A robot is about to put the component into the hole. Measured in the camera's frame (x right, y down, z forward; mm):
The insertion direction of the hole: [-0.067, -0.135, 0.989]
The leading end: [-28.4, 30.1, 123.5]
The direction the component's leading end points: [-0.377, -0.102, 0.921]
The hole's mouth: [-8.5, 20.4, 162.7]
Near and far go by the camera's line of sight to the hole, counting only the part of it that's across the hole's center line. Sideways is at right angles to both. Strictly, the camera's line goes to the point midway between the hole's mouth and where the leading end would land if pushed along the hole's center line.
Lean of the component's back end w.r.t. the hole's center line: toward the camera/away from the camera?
toward
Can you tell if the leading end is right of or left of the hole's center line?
left
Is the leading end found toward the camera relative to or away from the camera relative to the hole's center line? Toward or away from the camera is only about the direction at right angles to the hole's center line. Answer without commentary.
away
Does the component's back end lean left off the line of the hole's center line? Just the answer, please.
no
